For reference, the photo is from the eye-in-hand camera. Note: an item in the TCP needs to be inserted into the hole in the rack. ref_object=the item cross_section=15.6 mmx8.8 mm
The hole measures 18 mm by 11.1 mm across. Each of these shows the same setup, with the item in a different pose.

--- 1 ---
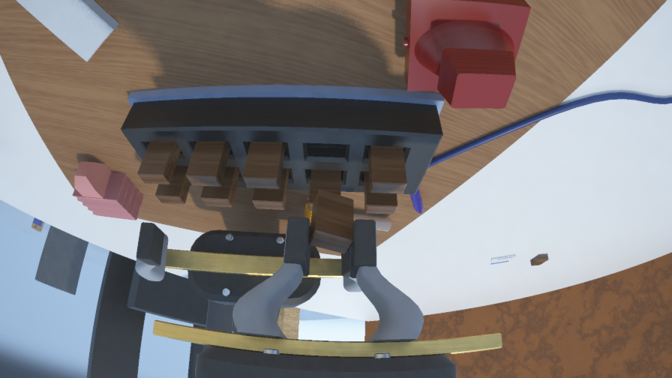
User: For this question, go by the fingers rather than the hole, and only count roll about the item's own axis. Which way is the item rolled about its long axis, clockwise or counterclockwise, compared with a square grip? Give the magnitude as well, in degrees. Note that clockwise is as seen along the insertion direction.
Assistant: clockwise, 18.3 degrees

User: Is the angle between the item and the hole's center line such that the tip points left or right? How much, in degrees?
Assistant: right, 1.0 degrees

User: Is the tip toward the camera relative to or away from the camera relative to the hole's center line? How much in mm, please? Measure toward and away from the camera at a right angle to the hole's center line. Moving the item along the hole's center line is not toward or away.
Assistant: away, 2 mm

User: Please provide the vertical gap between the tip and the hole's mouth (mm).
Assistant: 24 mm

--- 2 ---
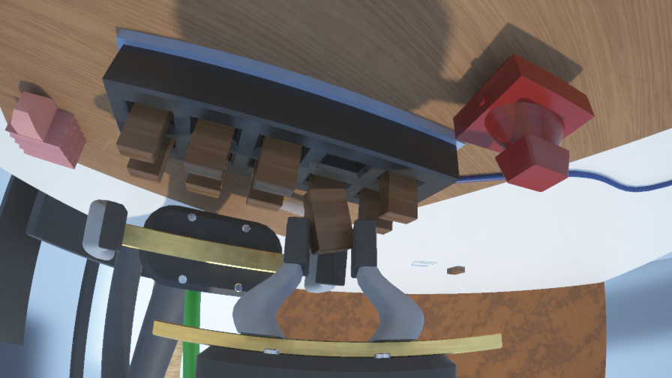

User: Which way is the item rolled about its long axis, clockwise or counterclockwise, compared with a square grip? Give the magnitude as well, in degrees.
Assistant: clockwise, 23.4 degrees

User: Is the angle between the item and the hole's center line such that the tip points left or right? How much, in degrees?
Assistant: left, 15.9 degrees

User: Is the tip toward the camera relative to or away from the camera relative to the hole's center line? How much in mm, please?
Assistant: toward, 2 mm

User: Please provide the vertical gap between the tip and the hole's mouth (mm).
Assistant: 13 mm

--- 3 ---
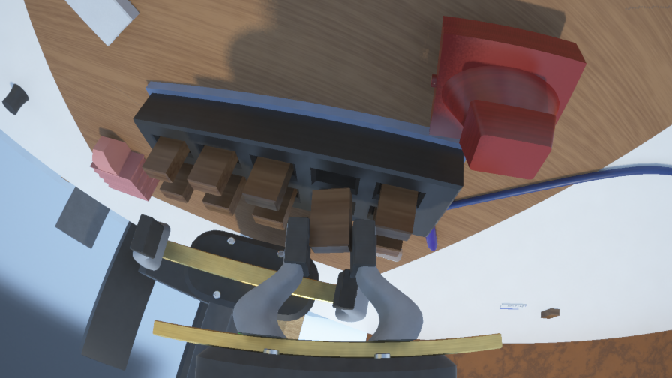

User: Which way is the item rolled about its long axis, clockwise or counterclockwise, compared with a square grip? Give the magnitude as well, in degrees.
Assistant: counterclockwise, 11.2 degrees

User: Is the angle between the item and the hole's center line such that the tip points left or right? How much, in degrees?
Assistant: left, 11.9 degrees

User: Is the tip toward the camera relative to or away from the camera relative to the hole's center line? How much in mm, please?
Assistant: toward, 2 mm

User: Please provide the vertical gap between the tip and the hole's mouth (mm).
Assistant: 7 mm

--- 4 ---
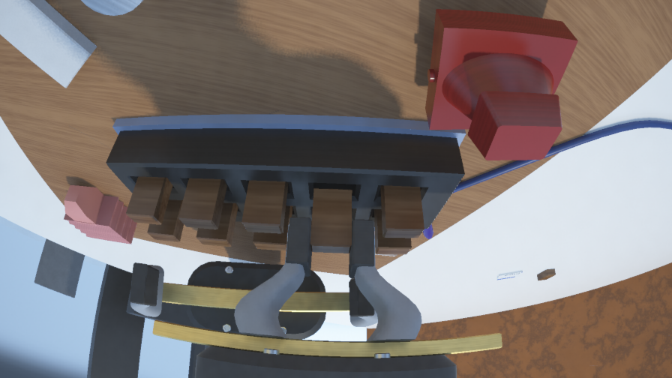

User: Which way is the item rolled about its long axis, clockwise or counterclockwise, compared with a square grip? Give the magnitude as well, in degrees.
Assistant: 0.0 degrees

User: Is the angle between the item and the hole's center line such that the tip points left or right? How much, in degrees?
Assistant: 0.0 degrees

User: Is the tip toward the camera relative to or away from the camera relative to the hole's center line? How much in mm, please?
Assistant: 0 mm

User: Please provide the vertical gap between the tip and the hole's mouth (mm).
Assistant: 0 mm

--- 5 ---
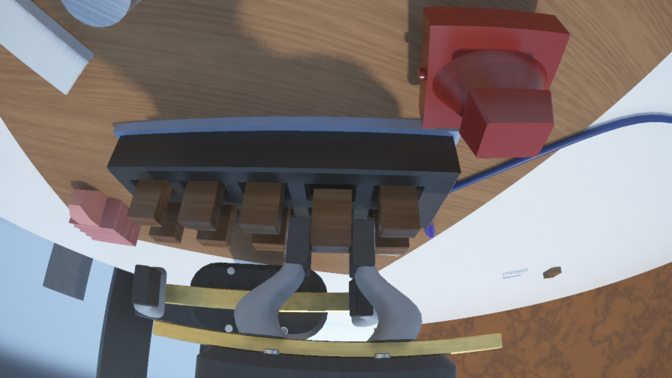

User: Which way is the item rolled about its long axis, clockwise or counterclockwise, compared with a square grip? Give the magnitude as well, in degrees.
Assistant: counterclockwise, 1.6 degrees

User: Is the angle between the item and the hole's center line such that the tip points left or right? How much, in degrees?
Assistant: 0.0 degrees

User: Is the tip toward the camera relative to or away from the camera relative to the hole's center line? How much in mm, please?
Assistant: 0 mm

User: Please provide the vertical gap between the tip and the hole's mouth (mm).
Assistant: 0 mm

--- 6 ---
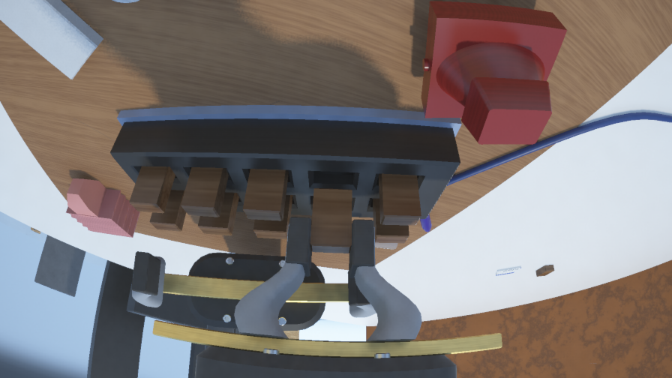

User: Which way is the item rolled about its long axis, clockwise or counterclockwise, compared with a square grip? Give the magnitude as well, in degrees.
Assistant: 0.0 degrees

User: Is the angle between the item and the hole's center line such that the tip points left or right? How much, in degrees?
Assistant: 0.0 degrees

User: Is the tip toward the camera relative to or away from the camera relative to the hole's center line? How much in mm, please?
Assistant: 0 mm

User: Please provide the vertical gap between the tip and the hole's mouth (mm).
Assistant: 6 mm

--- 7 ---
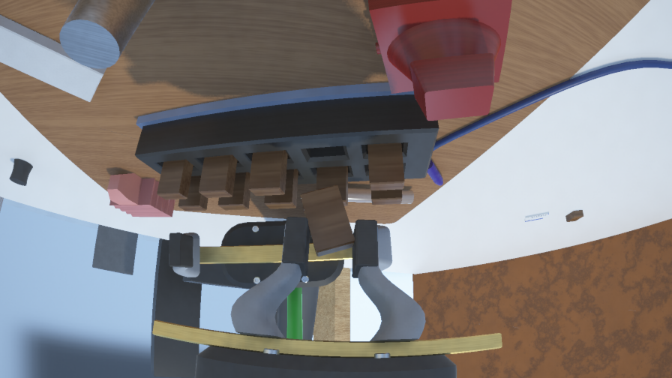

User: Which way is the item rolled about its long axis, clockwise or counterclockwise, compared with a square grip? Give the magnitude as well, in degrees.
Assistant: counterclockwise, 0.4 degrees

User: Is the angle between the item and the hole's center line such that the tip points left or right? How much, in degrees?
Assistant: left, 16.3 degrees

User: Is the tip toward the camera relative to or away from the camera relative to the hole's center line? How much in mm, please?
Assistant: toward, 12 mm

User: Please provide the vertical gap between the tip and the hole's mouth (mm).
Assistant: 24 mm
